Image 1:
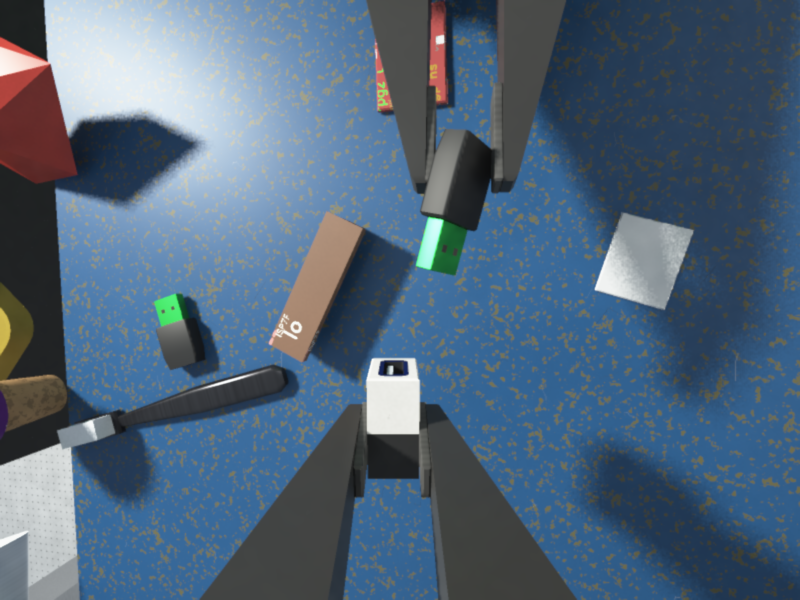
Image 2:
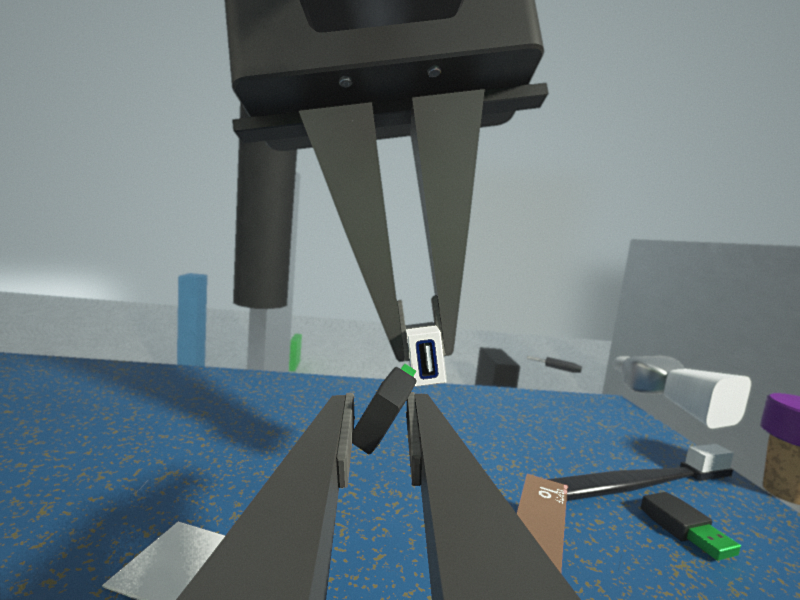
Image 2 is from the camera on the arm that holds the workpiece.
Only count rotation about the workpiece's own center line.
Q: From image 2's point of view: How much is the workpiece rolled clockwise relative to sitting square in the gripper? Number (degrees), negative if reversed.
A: +30
